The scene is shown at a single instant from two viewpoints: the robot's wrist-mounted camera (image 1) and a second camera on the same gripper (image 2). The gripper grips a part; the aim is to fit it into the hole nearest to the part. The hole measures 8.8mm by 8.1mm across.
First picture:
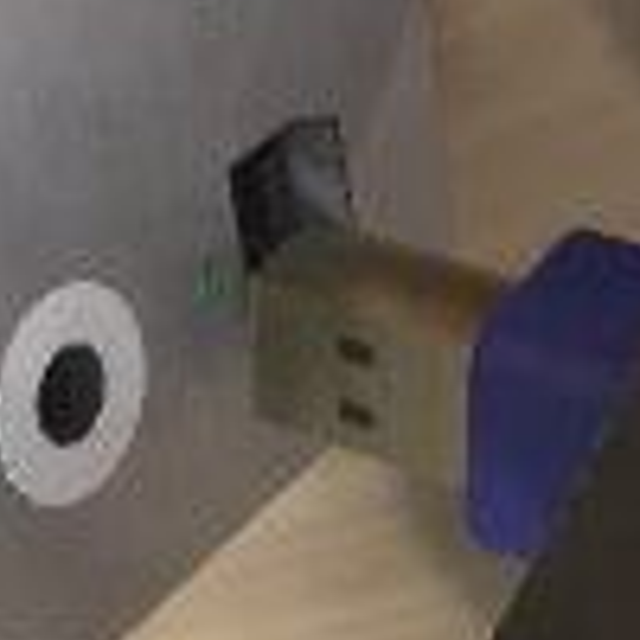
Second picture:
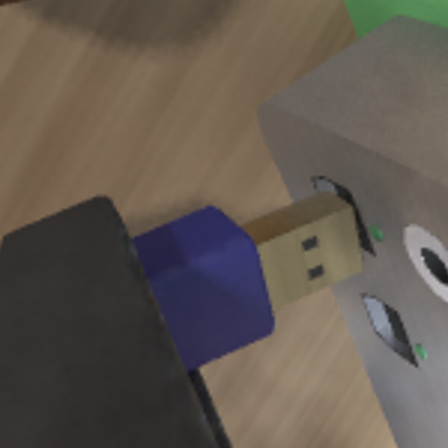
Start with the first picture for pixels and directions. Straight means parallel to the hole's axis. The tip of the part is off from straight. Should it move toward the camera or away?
away

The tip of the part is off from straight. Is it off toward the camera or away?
toward
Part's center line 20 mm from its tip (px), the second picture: (176, 296)
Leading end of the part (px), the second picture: (342, 225)
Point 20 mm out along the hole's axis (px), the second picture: (200, 313)

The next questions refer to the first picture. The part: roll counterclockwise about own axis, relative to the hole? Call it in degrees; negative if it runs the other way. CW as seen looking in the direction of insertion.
0

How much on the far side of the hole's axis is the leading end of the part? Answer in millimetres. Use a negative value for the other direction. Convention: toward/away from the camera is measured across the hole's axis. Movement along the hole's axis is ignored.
-2.8

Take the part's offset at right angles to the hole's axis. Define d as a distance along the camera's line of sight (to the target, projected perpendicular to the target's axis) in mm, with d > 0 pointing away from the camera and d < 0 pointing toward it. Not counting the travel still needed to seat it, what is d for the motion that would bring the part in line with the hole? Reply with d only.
2.8
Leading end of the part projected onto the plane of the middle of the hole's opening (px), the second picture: (360, 212)
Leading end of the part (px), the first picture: (288, 306)
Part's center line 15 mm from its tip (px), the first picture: (579, 402)

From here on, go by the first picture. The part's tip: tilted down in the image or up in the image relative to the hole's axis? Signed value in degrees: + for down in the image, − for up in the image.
-6

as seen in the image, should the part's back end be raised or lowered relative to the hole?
it should be raised.
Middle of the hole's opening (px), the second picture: (341, 211)
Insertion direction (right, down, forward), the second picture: [0.81, -0.58, 0.04]
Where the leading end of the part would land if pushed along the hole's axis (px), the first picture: (244, 296)
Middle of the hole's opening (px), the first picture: (296, 214)

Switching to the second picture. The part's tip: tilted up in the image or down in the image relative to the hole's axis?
Down

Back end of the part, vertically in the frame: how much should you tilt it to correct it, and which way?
12°, down

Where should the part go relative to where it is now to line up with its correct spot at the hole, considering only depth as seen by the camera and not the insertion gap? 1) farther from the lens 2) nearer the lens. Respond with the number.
1

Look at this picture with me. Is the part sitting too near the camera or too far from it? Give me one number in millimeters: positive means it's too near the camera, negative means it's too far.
+5.0 mm
